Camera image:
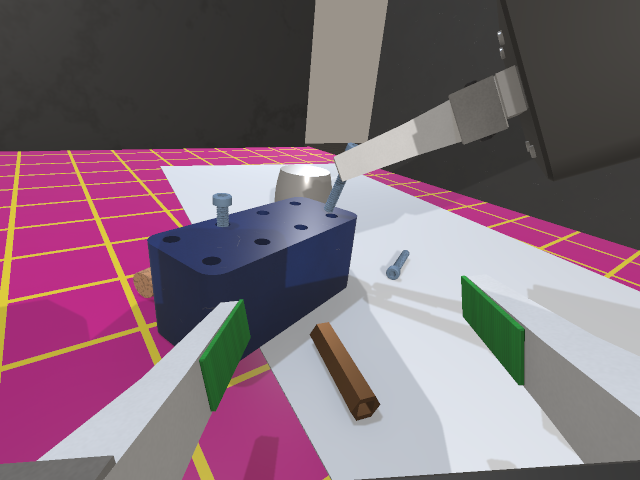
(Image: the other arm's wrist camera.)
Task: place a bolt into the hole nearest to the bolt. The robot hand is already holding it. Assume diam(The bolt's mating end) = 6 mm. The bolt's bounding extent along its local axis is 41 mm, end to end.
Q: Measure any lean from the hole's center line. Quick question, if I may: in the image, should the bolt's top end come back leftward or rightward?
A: It should come back 16° leftward.
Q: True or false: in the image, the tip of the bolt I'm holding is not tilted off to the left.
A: False
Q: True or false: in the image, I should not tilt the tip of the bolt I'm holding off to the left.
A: True
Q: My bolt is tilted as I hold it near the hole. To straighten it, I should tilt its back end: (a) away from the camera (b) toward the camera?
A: a
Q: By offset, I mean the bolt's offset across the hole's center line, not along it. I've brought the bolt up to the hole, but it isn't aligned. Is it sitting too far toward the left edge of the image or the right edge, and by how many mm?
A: The left edge, 2.4 mm
